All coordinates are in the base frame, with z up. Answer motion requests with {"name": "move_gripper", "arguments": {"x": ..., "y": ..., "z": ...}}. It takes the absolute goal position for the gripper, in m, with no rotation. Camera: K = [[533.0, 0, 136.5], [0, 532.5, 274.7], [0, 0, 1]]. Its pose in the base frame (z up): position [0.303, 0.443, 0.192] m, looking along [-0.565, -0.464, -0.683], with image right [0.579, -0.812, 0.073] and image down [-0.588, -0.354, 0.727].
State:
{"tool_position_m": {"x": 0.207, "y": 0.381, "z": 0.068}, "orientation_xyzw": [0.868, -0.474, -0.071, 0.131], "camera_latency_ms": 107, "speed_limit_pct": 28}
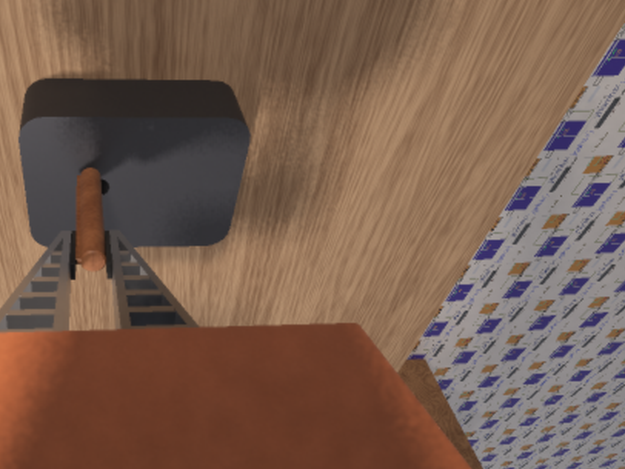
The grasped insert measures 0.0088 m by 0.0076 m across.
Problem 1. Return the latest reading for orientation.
[0.868, -0.474, -0.071, 0.131]
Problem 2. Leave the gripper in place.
{"name": "move_gripper", "arguments": {"x": 0.207, "y": 0.381, "z": 0.068}}
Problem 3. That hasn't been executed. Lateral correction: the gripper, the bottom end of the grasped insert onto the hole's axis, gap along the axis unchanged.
{"name": "move_gripper", "arguments": {"x": 0.203, "y": 0.374, "z": 0.068}}
